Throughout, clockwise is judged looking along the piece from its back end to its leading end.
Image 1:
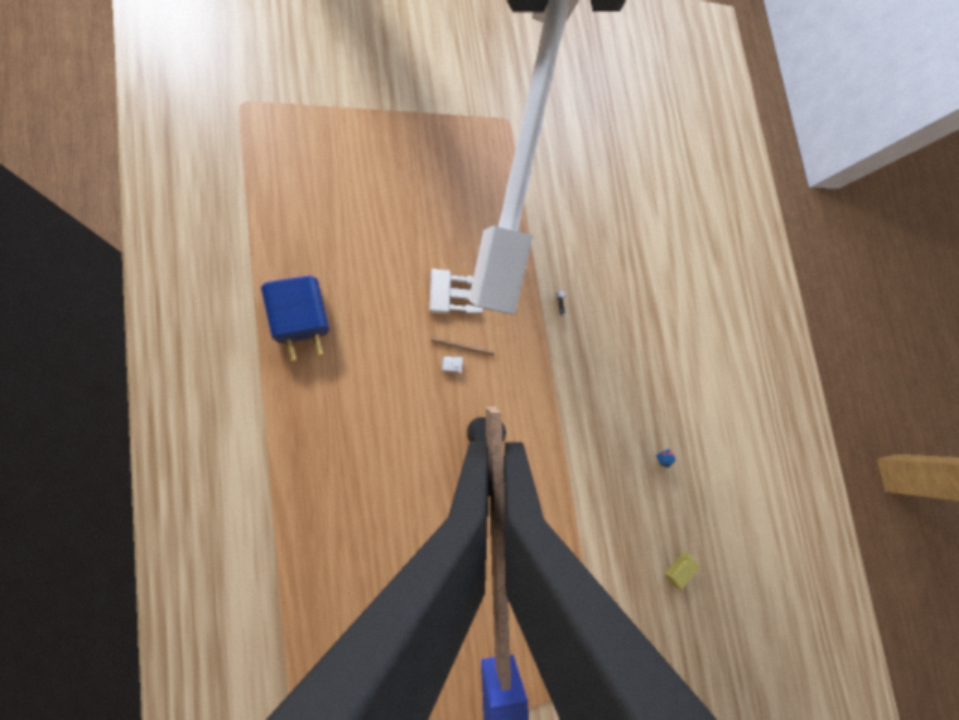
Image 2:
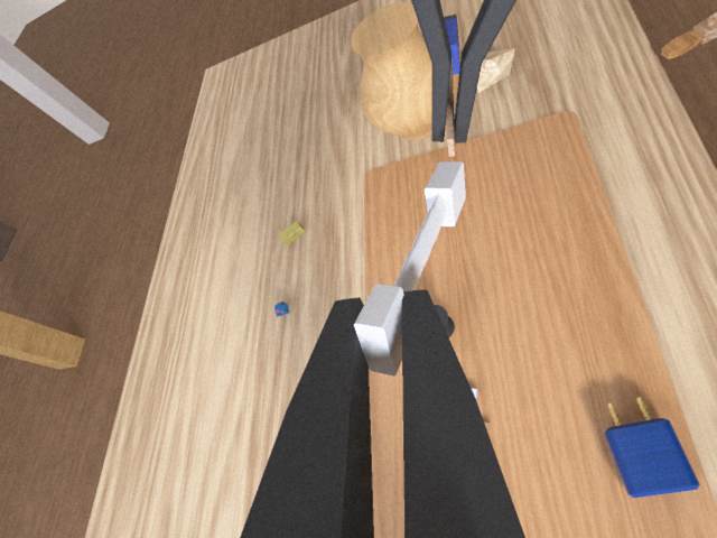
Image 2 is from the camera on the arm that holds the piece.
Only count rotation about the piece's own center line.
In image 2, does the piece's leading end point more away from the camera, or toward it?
Away

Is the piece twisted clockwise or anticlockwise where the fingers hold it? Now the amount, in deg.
Clockwise, 2°
